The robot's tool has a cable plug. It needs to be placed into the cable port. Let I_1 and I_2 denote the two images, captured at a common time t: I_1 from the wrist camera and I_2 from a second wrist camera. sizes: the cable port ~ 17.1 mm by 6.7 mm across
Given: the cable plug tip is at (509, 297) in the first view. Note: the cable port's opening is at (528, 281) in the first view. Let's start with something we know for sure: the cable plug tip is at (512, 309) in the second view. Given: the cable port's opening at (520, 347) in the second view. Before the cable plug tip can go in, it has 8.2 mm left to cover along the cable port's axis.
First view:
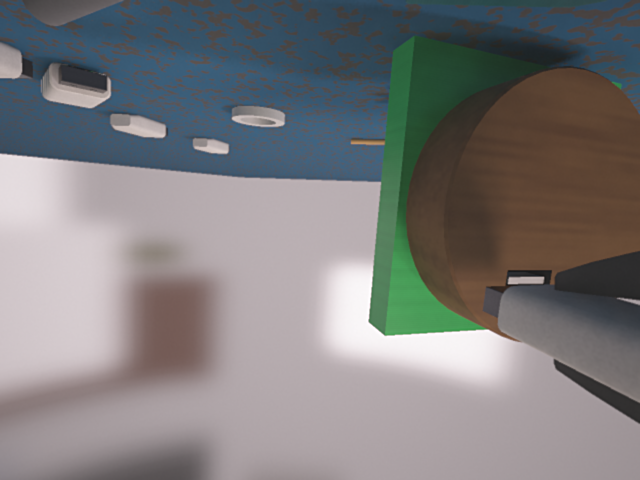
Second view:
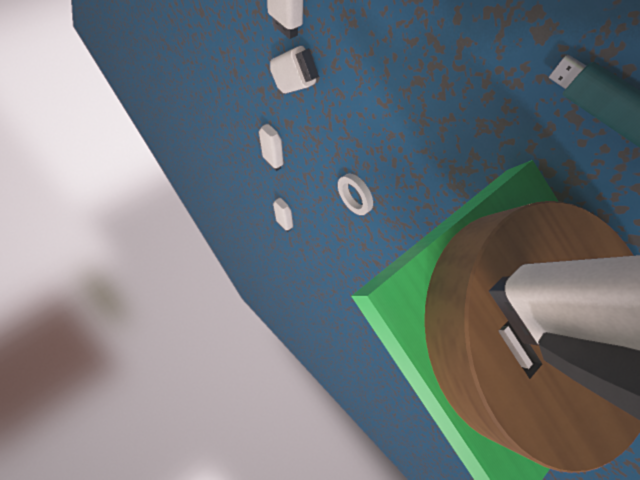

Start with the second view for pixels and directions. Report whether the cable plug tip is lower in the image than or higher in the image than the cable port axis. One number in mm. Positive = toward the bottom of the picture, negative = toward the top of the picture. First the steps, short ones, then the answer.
Leading end at (512, 309), cable port at (520, 347)
Gap along the axis ≈ 8.2 mm
Pushed straight in, it lands at (488, 308)
Its miss has a component of 35.7 px toward the top of the picture
Scale that way ≈ 3.59 px/mm
Offset = 35.7 / 3.59 = 9.9 mm
Final answer: -9.9
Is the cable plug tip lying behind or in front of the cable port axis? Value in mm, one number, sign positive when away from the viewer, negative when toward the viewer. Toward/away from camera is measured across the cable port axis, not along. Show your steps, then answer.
The second view: leading end at (512, 309), cable port at (520, 347)
The first view: leading end at (509, 297), cable port at (528, 281)
Let g be the gap along the axis, d the offset away from the second view's camera, and s the offset downward in the second view
s ≈ -10.0 mm
In the second view it looks -2.2 mm out along the axis: 0.74 g + 0.67 d + 0.04 s = -2.2
In the first view it looks 5.4 mm across the axis (down is positive): -0.87 d + 0.49 s = 5.4
Solving: g = 8.3 mm, d = -11.8 mm
Final answer: -11.8
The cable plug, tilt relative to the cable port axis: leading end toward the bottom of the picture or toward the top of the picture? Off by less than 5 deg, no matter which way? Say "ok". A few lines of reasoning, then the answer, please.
Leading end at (512, 309)
20 mm back along its center line: (592, 314)
If it were straight, that would be at (593, 313)
The difference has a component of 1.2 px toward the bottom of the picture
At about 4.9 px/mm, that's 1.2 / 4.9 = 0.2 mm
Its rear end leans asin(0.2 / 20) = 1° that way, so its leading end points toward the top of the picture
Final answer: ok
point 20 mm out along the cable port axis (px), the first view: (601, 302)
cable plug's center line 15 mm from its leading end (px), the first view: (566, 319)
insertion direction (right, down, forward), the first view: [-0.29, -0.14, 0.95]
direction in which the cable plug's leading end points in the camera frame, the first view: [-0.29, -0.16, 0.94]
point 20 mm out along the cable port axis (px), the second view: (594, 360)
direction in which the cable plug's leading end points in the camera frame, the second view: [-0.29, 0.14, 0.95]
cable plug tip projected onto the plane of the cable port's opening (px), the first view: (485, 288)
